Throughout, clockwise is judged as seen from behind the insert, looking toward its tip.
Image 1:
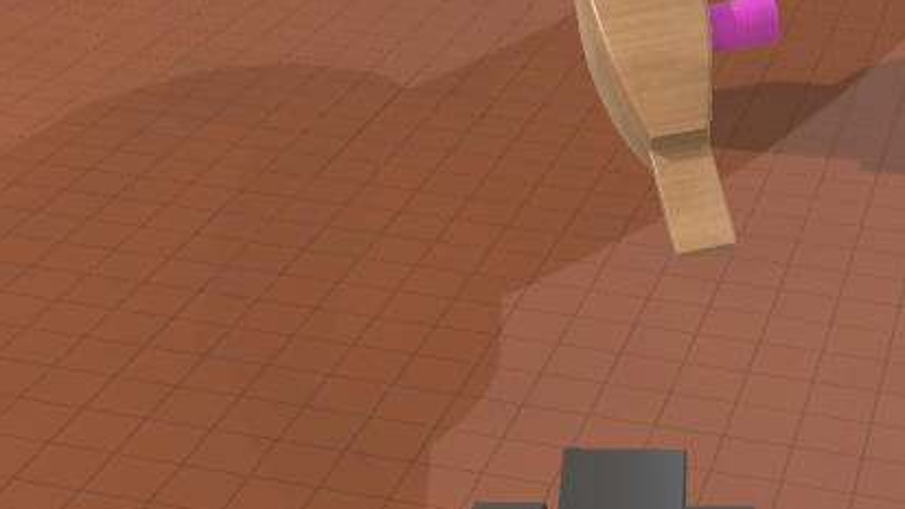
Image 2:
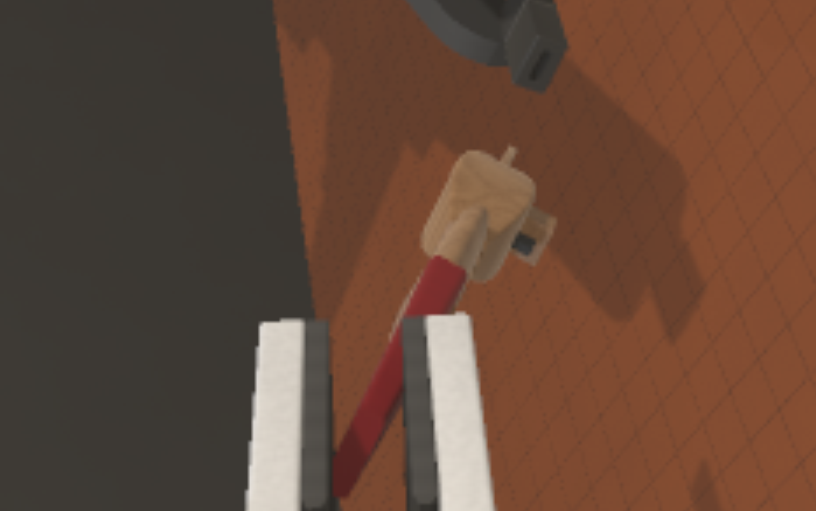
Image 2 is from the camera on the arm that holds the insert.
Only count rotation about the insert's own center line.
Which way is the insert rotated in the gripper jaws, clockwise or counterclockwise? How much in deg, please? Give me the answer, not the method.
28 degrees clockwise
